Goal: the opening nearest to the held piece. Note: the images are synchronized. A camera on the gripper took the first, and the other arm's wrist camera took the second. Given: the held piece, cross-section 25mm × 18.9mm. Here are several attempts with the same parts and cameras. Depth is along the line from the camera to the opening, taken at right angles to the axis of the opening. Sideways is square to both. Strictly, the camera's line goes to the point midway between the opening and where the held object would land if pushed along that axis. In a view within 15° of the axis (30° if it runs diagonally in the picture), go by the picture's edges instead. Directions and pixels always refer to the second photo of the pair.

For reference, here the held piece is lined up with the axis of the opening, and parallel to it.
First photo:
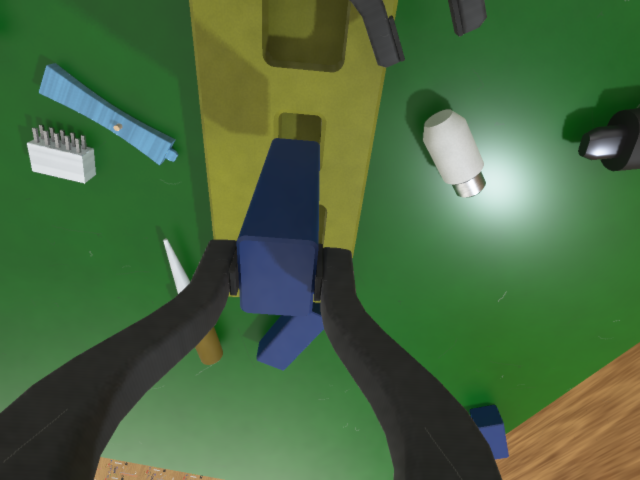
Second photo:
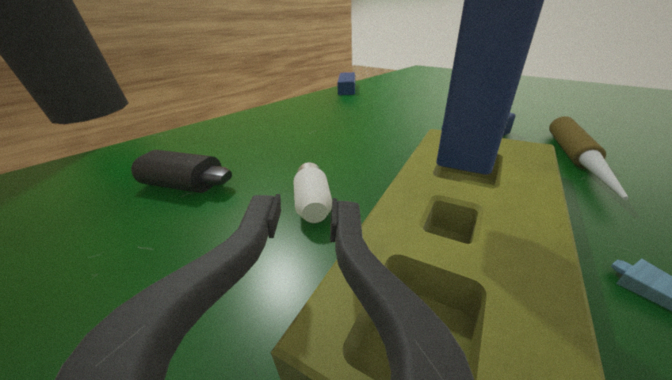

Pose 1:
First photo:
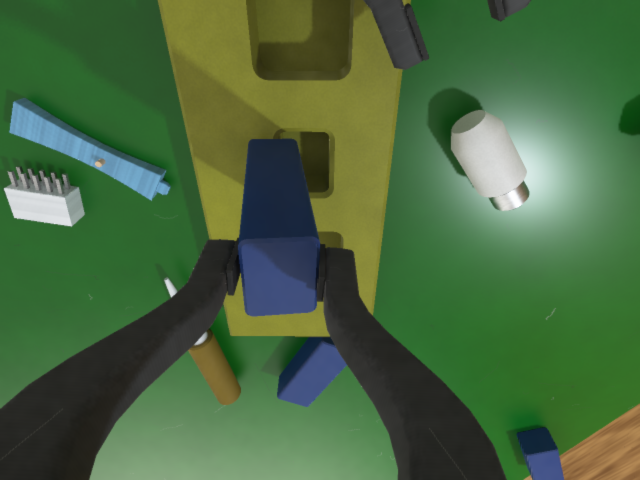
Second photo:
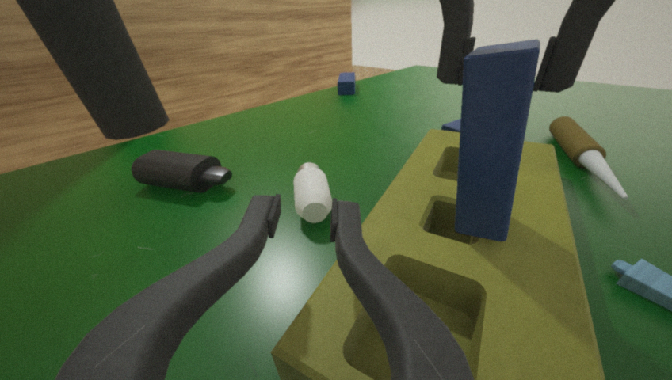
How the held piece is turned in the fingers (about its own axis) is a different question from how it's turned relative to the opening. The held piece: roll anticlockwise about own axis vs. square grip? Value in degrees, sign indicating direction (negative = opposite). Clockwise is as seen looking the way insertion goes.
2
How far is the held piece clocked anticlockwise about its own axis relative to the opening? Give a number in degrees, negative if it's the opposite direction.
-3
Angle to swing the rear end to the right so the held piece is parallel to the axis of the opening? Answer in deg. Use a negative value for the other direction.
8
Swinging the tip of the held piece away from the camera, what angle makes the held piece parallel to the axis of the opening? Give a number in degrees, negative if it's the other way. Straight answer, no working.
0
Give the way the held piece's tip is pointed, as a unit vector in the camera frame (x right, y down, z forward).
[0.17, 0.86, 0.48]
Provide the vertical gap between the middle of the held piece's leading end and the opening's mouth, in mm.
2 mm

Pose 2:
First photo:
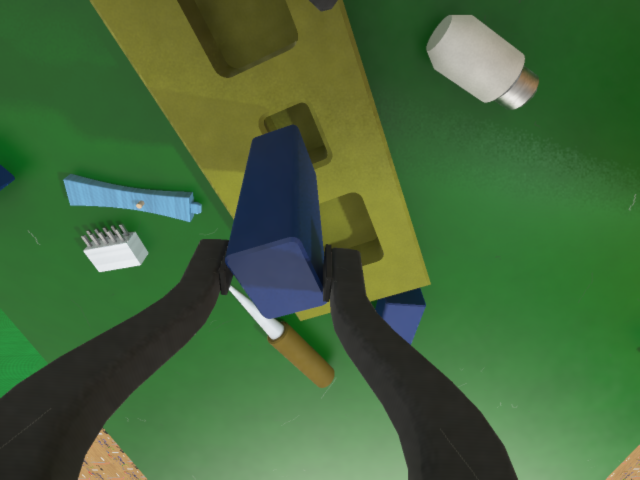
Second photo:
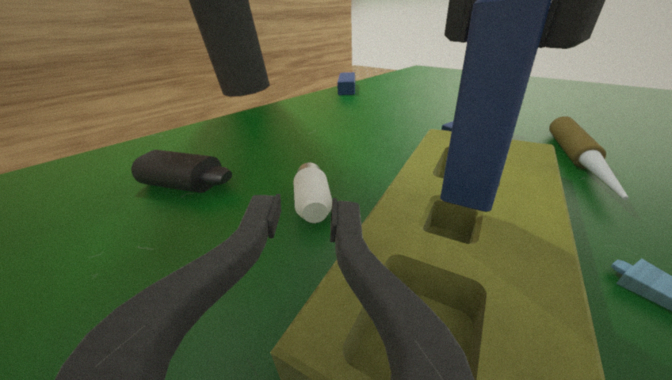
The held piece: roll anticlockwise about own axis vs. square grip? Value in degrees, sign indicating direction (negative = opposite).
23
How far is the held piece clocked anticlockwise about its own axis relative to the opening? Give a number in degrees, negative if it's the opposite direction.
-4
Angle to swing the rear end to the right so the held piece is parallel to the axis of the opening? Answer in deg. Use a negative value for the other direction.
2
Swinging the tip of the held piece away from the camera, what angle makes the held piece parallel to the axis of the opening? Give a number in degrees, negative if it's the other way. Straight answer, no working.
4
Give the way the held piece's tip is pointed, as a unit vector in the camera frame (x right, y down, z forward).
[0.04, 0.88, 0.48]
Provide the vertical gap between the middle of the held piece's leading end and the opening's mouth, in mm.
13 mm

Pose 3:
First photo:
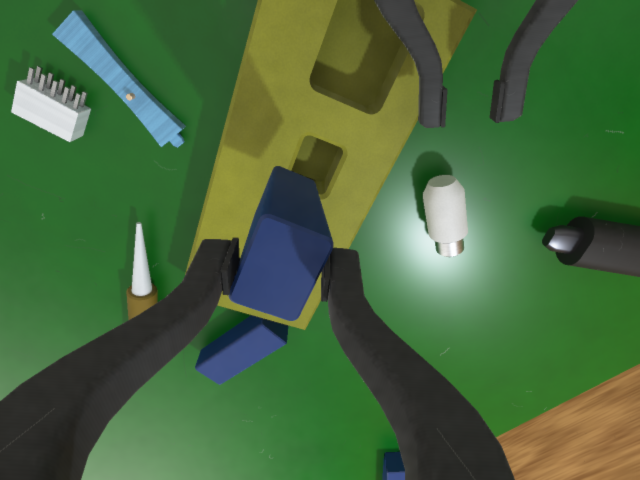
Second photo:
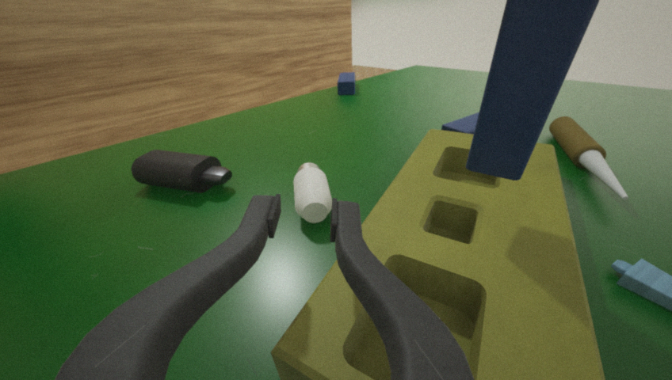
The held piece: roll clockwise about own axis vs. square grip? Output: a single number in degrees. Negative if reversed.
19
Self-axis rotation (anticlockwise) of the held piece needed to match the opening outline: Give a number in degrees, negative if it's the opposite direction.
2
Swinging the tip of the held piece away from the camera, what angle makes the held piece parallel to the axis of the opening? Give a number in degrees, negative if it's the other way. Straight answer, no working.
-11
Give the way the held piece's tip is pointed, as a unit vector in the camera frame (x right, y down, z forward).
[0.14, 0.72, 0.68]
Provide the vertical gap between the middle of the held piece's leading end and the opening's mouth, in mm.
28 mm
